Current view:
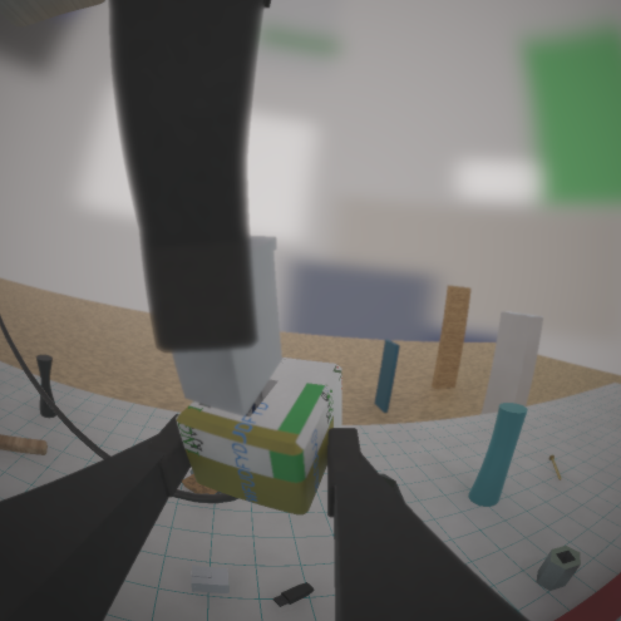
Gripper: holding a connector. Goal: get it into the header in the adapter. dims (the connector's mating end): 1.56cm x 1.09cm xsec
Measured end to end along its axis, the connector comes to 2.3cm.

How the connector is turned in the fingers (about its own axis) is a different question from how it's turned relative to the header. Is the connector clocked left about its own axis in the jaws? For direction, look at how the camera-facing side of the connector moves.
yes

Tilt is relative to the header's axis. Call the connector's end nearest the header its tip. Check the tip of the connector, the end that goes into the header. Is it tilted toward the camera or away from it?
Away from it

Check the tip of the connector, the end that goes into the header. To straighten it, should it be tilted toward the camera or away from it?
Toward the camera

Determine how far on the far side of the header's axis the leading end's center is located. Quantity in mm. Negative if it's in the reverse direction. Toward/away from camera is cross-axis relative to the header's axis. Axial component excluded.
-18.8

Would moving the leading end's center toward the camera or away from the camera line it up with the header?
away

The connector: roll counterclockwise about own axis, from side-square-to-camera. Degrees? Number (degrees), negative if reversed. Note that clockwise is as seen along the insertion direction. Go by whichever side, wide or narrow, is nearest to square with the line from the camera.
-34

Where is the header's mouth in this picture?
(244,393)

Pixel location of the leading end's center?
(236,380)

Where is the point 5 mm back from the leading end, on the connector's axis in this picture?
(232,356)

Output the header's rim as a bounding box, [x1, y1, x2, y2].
[206, 373, 278, 417]

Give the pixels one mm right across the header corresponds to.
4.1

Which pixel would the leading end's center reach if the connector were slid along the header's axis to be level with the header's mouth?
(247,444)
